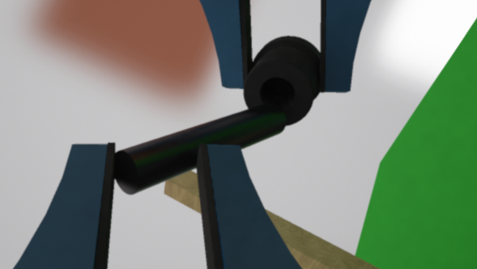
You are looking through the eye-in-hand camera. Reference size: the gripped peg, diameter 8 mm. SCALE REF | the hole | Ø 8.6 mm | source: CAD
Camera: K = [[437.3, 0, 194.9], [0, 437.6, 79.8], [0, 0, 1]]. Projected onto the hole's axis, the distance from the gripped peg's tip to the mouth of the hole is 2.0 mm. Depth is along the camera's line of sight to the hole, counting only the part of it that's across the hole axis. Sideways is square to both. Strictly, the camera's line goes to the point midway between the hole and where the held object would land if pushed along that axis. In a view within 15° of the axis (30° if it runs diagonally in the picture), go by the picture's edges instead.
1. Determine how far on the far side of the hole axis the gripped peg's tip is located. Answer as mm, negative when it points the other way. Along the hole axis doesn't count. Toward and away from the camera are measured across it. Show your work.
Tip at [272, 118], hole at [277, 94]
Gap along the axis ≈ 2.0 mm
Pushed straight in, it lands at [273, 115]
Its miss has a component of 21.2 px to the far side
Scale that way ≈ 3.84 px/mm
Offset = 21.2 / 3.84 = 5.5 mm
=> +5.5
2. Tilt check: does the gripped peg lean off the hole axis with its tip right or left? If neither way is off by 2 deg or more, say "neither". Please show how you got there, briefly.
Tip at [272, 118]
30 mm back along its center line: [180, 152]
If it were straight, that would be at [245, 178]
The difference has a component of 71.6 px left
At about 5.39 px/mm, that's 71.6 / 5.39 = 13.3 mm
Its back end leans asin(13.3 / 30) = 26° that way, so its tip points right
=> right
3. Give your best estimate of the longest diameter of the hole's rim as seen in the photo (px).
36
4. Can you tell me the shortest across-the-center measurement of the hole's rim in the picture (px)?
33
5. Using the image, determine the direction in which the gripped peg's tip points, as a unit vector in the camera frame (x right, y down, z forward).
[0.71, -0.16, 0.68]
